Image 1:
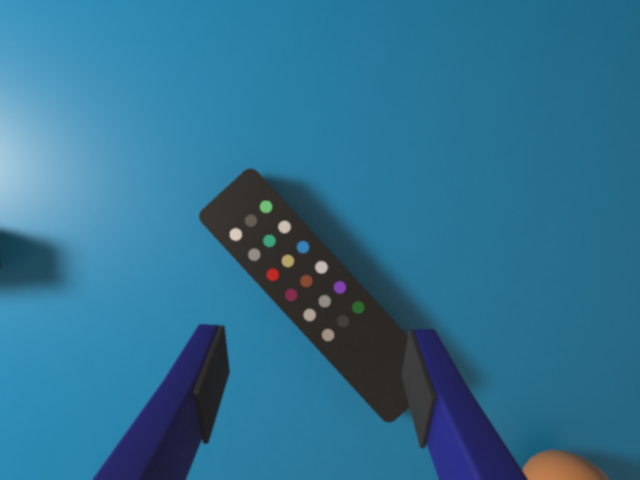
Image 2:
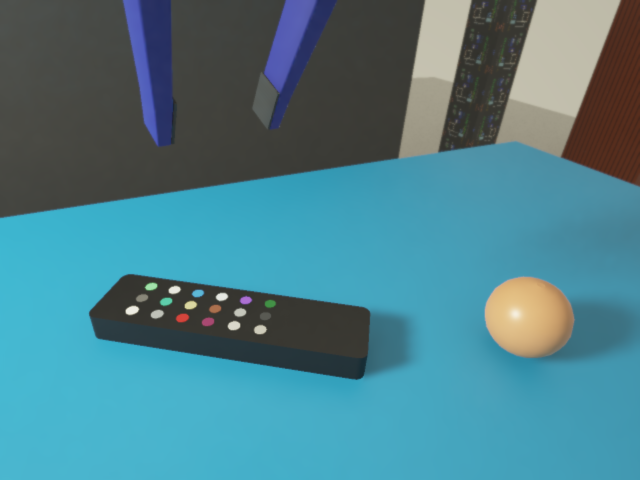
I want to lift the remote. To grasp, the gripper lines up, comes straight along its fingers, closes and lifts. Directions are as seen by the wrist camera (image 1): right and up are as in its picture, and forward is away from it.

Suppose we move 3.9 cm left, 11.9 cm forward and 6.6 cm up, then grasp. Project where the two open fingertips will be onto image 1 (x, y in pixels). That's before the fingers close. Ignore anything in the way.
(212, 179) and (293, 180)

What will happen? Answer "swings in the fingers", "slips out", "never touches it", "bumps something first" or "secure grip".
slips out

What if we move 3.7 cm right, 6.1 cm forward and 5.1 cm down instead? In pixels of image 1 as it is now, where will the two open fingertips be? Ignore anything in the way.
(347, 423) and (456, 425)

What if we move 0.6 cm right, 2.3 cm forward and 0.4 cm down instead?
(263, 341) and (407, 344)

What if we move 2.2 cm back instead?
(201, 380) and (429, 384)
